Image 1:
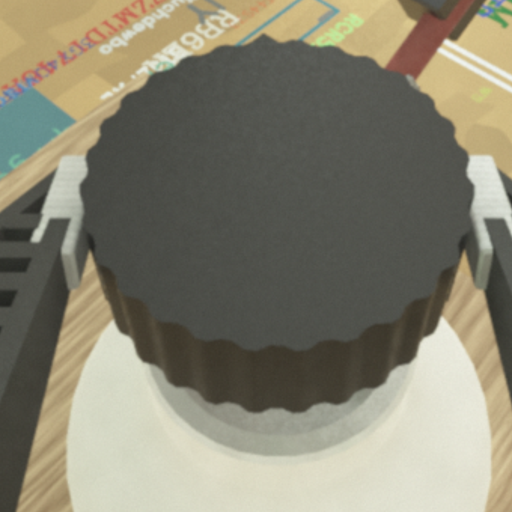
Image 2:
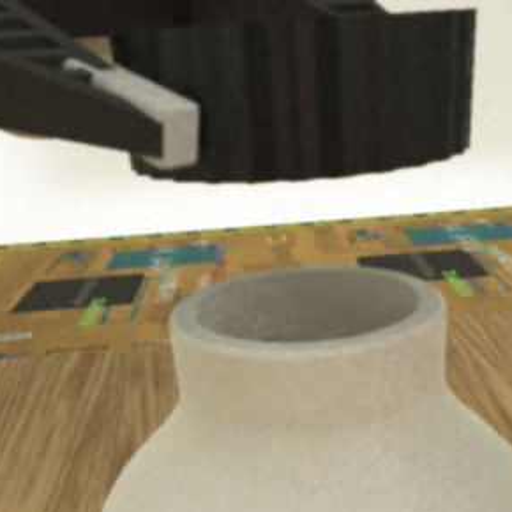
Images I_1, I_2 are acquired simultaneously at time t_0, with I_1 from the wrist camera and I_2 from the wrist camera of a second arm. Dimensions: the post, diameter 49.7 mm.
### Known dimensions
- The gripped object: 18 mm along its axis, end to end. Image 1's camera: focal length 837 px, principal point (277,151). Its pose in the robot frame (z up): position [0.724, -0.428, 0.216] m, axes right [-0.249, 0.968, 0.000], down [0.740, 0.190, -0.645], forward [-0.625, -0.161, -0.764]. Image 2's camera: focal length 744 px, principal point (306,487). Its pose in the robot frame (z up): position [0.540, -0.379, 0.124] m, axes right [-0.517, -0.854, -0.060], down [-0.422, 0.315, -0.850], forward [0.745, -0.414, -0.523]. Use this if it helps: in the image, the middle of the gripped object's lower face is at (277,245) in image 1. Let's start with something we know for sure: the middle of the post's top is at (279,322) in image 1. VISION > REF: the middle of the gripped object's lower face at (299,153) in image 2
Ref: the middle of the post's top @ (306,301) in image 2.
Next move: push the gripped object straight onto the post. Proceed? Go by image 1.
Yes. It's lined up and straight, so push it straight on.
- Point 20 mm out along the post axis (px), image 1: (279,261)
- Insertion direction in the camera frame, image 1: [0.00, 0.65, 0.76]
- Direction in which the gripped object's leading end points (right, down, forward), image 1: [0.00, 0.65, 0.76]
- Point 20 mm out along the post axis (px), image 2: (299,183)
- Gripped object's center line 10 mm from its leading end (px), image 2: (295,84)
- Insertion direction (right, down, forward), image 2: [0.06, 0.85, 0.52]
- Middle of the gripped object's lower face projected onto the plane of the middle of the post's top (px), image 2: (308,301)
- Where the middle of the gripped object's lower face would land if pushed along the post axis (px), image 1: (277,322)
